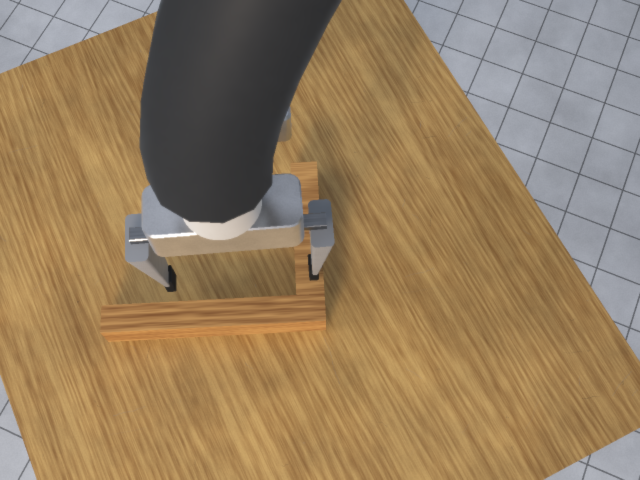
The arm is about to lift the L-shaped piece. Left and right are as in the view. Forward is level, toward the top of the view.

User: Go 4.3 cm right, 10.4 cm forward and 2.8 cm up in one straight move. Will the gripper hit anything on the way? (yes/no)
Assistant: no
